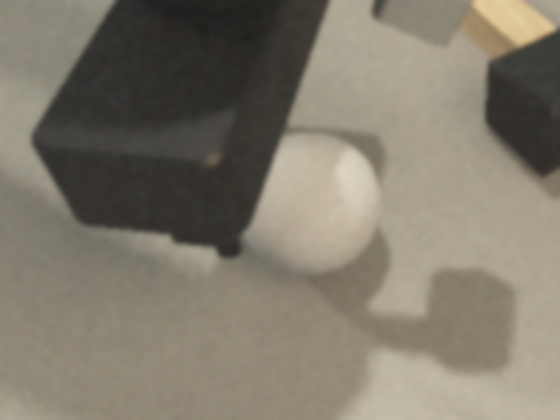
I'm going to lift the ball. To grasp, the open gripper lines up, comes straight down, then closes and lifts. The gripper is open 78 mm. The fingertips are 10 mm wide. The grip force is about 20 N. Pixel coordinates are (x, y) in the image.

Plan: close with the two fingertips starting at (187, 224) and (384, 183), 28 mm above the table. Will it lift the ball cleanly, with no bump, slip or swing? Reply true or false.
true
